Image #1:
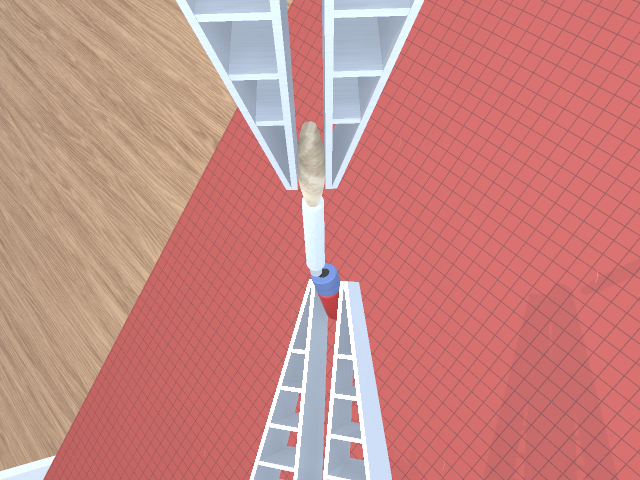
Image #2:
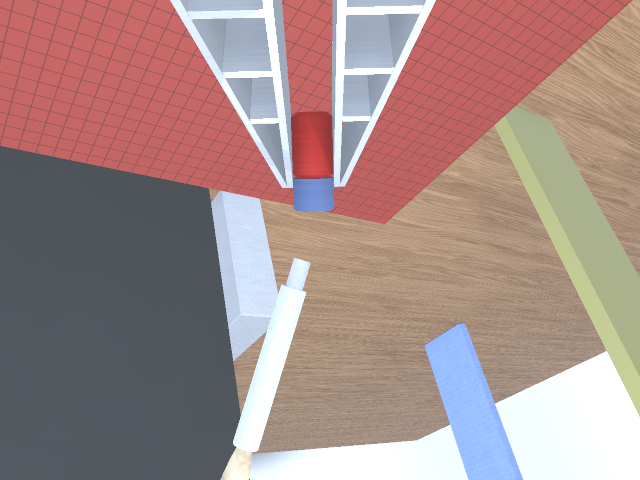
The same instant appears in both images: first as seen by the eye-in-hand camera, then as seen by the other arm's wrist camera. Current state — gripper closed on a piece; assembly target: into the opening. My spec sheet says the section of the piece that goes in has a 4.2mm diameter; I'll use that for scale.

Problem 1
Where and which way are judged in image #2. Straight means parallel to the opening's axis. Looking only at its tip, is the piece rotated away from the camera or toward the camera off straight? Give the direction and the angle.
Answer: Away from the camera, 12°
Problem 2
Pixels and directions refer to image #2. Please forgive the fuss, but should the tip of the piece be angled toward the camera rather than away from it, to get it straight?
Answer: Yes
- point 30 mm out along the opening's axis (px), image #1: (300, 216)
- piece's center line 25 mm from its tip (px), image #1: (314, 237)
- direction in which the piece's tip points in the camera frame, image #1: [0.01, 0.48, 0.88]
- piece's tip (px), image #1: (316, 271)
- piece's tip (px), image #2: (302, 260)
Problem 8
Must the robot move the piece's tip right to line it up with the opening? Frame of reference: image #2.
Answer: yes
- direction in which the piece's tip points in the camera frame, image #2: [0.29, -0.96, 0.04]
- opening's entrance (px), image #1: (323, 272)
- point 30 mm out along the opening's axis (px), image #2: (317, 323)
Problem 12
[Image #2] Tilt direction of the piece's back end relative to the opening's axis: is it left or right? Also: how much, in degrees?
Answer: 19 degrees left
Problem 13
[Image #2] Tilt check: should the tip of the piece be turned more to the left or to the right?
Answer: left
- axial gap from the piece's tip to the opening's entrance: 11 mm
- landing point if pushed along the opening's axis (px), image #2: (301, 214)
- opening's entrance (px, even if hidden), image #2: (314, 209)
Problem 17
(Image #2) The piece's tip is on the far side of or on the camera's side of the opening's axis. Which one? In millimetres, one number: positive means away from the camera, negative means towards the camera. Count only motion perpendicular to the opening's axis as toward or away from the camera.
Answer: -8
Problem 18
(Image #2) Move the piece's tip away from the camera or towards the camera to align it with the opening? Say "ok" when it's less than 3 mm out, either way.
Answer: away
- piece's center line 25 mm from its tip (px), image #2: (271, 360)
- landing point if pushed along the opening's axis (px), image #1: (324, 291)
